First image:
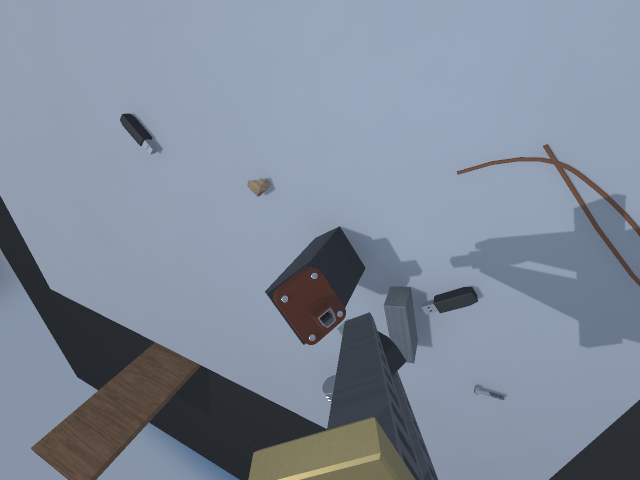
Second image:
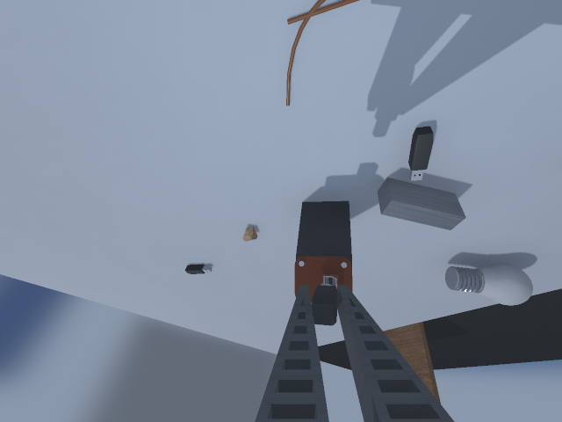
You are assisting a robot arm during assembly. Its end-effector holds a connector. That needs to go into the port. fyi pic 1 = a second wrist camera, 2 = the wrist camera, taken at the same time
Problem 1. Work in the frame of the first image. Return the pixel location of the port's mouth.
[327, 318]
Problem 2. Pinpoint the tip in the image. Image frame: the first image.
[346, 328]
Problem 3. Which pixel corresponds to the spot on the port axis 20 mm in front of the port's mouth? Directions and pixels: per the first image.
[341, 327]
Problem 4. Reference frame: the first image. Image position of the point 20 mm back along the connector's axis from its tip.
[364, 341]
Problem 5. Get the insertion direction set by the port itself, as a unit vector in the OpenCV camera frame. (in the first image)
[-0.35, 0.01, 0.94]
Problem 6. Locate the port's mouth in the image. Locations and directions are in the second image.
[330, 283]
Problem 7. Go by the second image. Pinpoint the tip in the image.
[327, 290]
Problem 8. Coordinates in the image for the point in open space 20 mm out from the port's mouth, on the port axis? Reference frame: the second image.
[329, 289]
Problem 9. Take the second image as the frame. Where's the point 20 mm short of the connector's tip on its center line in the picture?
[325, 299]
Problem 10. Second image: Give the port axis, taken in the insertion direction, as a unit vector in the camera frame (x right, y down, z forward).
[0.23, 0.08, 0.97]
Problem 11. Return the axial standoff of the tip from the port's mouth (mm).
24.9
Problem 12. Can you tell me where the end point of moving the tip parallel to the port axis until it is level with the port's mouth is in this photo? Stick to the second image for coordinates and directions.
[329, 282]
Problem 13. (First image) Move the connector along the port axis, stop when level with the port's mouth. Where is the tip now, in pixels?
[328, 317]
